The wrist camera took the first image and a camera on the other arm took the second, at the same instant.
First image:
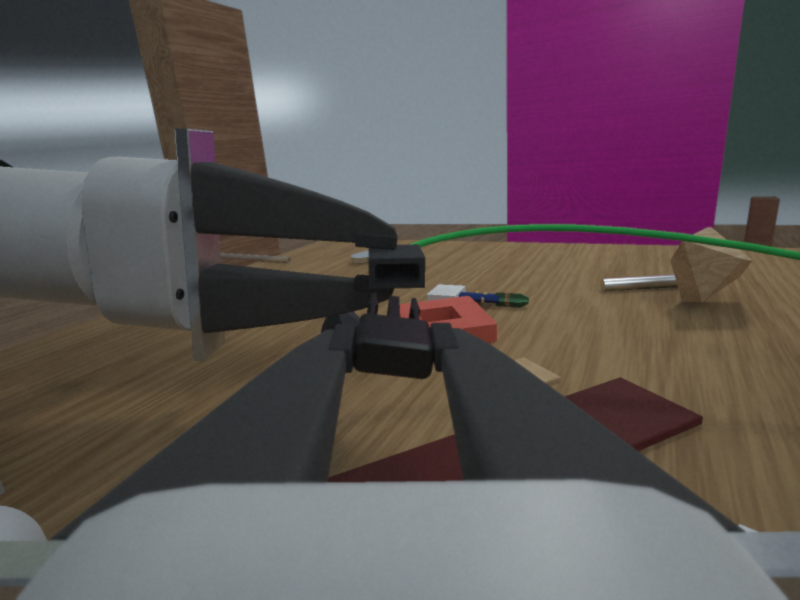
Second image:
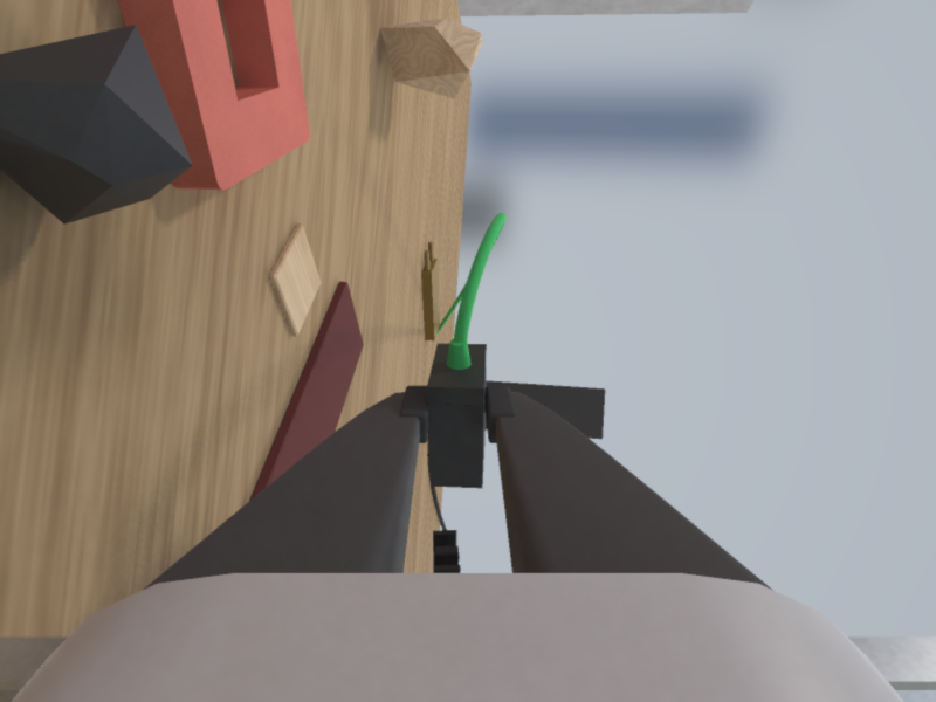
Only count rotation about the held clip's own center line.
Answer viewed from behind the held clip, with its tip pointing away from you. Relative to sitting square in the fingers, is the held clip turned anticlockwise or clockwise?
clockwise
